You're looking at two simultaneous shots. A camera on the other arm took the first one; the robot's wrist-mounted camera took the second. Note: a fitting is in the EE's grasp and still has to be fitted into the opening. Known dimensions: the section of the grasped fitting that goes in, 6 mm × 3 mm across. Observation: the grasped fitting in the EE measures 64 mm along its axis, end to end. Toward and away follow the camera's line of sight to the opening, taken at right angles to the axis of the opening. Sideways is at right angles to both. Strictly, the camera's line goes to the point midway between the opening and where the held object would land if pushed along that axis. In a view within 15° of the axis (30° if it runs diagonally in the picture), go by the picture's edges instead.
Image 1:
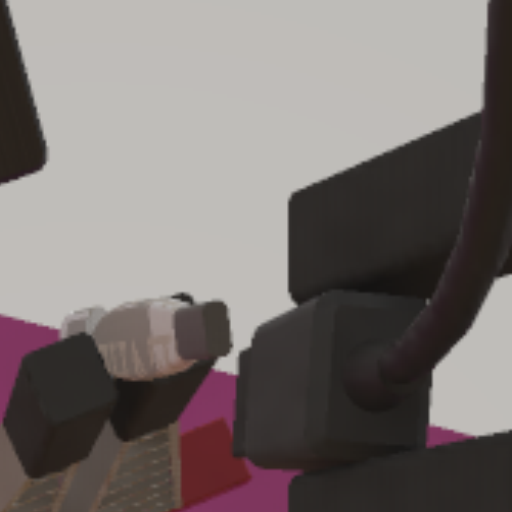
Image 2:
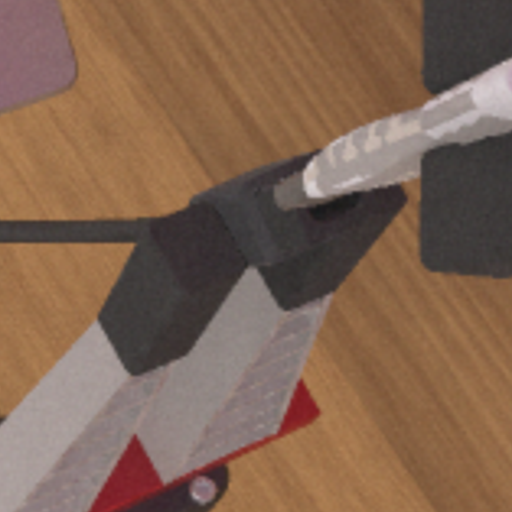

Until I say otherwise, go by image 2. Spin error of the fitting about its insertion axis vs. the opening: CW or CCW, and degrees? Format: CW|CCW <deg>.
CW 13

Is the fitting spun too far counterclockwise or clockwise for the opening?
Clockwise

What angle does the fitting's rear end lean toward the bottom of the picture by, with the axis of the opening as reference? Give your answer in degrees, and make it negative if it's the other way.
-4

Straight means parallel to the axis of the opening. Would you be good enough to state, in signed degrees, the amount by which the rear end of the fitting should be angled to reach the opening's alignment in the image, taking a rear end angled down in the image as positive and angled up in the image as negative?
+4°

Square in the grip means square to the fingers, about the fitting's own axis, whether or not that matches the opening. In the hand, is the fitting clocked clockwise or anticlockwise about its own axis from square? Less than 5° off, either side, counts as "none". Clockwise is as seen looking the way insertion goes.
Anticlockwise

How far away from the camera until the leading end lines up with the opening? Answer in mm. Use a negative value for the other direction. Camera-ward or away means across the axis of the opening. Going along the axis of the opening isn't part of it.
9.4

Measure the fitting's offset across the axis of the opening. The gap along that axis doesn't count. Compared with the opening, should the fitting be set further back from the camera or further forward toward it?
Further back

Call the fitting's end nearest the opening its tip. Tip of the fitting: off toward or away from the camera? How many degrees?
Away, 5°

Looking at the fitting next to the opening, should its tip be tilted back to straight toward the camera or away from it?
Its tip should be tilted back toward the camera.
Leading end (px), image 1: (217, 329)
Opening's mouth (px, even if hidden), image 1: (271, 407)
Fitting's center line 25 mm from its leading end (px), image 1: (151, 338)
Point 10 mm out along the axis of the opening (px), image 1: (244, 415)
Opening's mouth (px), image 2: (334, 198)
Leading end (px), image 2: (300, 193)
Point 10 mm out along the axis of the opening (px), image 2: (372, 190)
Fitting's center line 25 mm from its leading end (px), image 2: (381, 157)
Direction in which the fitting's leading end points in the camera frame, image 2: [-0.25, -0.02, 0.97]
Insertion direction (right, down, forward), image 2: [-0.34, -0.05, 0.94]
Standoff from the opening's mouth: 12.1 mm
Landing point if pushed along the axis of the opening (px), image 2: (258, 203)
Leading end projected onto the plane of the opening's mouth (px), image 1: (248, 312)
